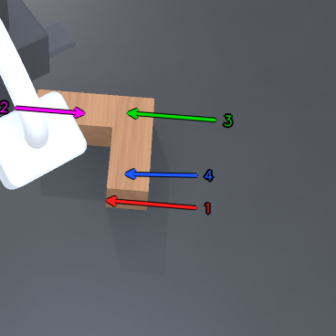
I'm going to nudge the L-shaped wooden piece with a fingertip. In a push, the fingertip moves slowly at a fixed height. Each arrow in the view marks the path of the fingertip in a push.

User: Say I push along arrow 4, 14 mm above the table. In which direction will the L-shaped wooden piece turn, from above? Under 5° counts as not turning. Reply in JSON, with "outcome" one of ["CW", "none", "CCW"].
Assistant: {"outcome": "CW"}
